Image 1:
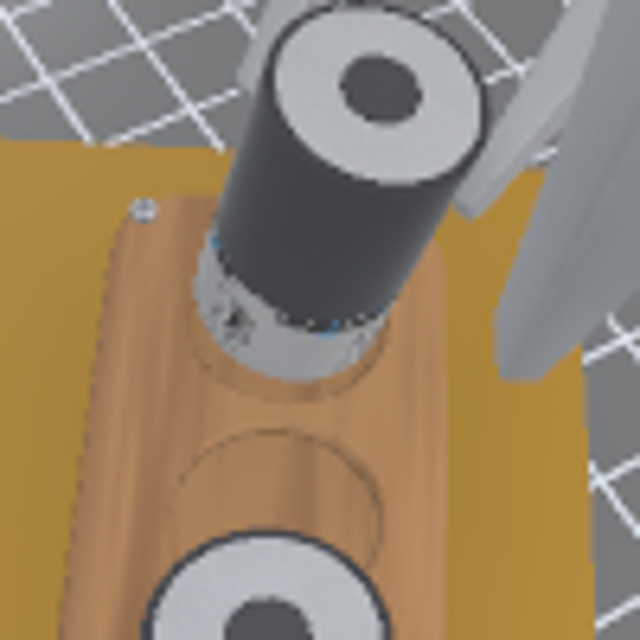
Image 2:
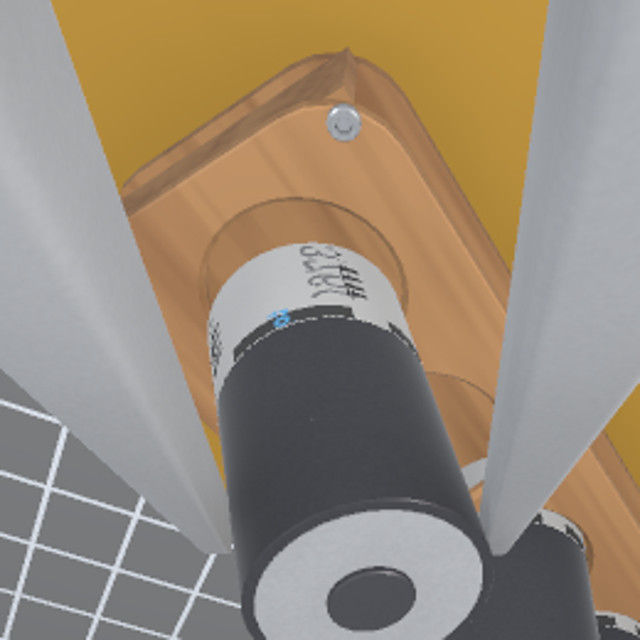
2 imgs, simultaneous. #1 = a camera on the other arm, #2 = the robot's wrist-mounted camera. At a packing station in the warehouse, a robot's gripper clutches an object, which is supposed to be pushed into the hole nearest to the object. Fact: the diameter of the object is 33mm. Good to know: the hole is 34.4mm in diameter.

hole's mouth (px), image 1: (286, 316)
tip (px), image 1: (289, 294)
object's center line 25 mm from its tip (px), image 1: (322, 221)
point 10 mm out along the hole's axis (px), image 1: (289, 283)
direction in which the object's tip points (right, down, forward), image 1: [-0.14, 0.41, 0.90]
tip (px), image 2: (305, 331)
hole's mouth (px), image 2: (303, 297)
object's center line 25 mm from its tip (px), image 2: (328, 422)
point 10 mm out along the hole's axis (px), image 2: (299, 329)
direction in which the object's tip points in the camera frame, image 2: [-0.20, -0.71, 0.67]
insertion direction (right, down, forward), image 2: [0.01, -0.73, 0.69]
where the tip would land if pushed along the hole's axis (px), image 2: (309, 303)
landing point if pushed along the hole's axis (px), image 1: (287, 323)
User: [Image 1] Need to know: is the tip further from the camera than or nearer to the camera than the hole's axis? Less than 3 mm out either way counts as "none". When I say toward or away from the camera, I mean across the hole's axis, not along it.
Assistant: none
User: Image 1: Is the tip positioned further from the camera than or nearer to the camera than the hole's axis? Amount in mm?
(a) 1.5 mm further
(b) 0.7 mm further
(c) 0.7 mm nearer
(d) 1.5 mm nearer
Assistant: d
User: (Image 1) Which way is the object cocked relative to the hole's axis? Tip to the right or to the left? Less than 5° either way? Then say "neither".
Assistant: left
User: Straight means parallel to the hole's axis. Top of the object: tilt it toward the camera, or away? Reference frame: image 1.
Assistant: Away
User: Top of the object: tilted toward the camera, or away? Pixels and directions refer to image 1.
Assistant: Toward
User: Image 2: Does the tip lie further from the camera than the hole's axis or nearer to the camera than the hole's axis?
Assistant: further
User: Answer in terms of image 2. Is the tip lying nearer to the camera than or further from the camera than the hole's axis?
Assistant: further
